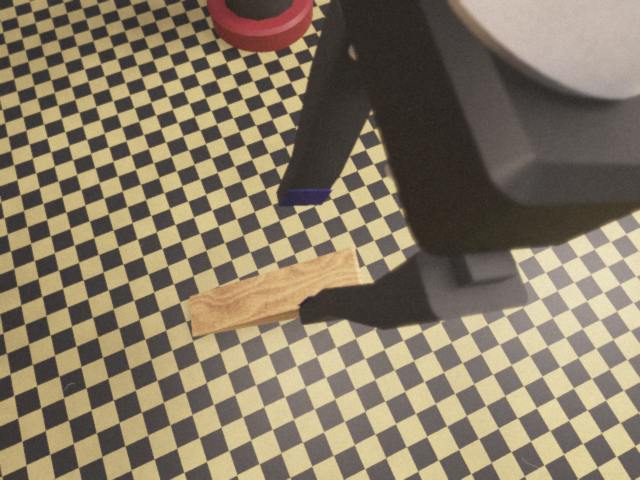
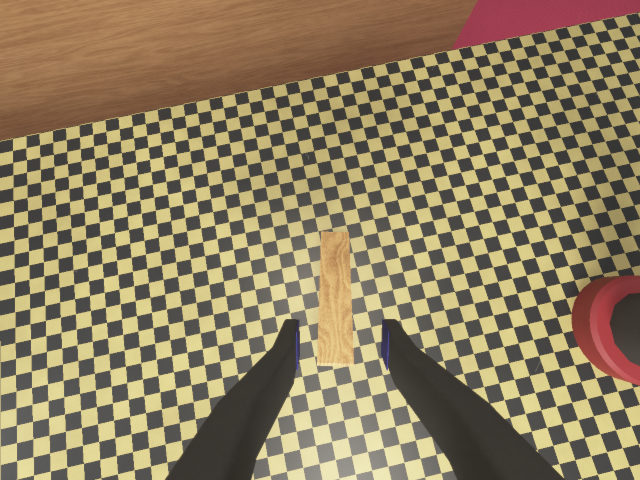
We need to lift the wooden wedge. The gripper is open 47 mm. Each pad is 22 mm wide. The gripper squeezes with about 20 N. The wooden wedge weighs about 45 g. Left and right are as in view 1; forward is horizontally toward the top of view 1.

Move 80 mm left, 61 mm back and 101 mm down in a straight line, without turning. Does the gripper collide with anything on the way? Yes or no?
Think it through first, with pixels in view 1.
Path of the gripper's tip: (310, 251) to (187, 391)
Height above the table: 90 mm to -11 mm
After 103 mm, a finger hits the wooden wedge at (227, 315).
Answer: Yes
